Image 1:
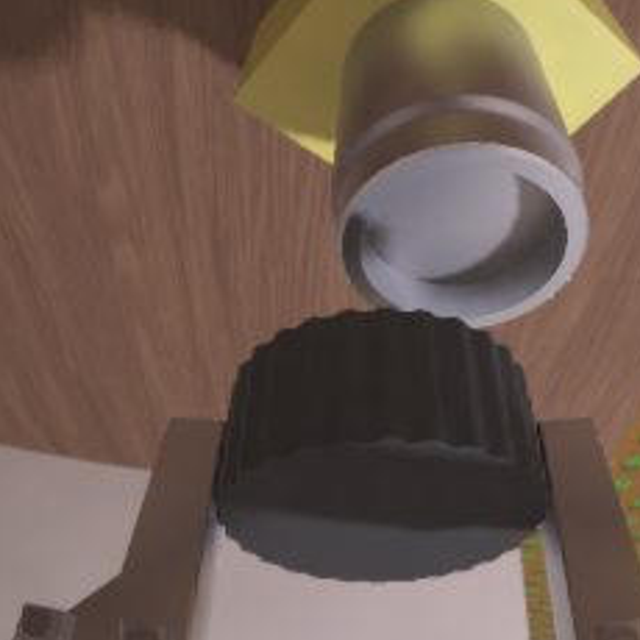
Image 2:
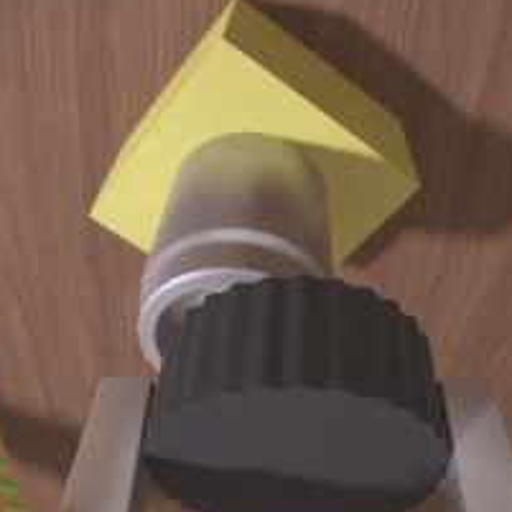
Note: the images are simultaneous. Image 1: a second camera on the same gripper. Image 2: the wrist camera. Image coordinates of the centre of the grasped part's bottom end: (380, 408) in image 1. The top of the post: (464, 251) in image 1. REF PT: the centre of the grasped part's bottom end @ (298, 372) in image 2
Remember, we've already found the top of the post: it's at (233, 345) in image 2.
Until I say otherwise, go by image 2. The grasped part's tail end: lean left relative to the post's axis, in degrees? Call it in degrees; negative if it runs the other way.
1
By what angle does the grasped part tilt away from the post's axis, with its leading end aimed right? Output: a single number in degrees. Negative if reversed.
1
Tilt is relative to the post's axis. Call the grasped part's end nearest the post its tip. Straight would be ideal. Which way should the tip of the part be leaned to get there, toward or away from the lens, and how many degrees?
Away from the lens, 2°
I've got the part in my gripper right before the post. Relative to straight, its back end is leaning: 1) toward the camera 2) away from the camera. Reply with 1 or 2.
2
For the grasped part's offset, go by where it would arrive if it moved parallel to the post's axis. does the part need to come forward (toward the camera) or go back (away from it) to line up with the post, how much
back, 16.7 mm
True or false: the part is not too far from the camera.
True
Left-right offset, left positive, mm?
-13.6 mm
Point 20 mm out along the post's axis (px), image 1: (475, 340)
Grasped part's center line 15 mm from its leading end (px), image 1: (382, 485)
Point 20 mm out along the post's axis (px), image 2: (226, 413)
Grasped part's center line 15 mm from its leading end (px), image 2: (296, 440)
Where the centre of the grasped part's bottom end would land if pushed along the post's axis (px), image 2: (297, 294)
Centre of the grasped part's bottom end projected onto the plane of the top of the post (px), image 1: (380, 310)
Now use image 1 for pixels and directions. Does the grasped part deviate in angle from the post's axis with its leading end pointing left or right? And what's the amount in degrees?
1 degree left
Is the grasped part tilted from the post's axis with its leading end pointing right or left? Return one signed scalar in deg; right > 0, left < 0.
-1
